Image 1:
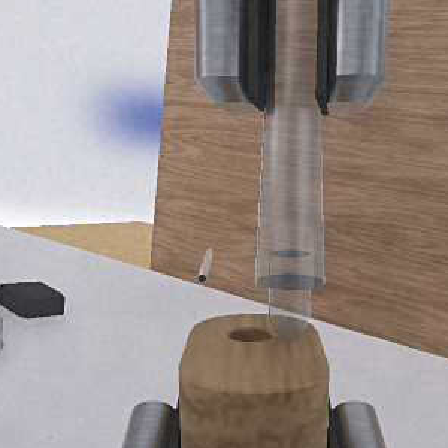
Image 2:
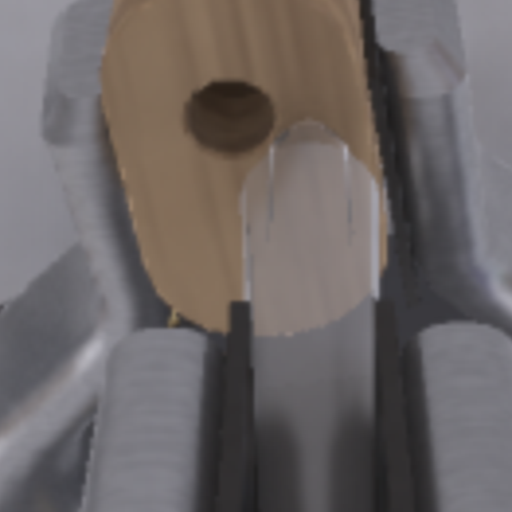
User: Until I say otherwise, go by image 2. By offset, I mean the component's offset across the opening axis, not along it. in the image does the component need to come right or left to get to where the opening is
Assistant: left

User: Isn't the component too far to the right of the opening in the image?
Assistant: Yes

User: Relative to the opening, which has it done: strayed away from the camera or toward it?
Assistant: away
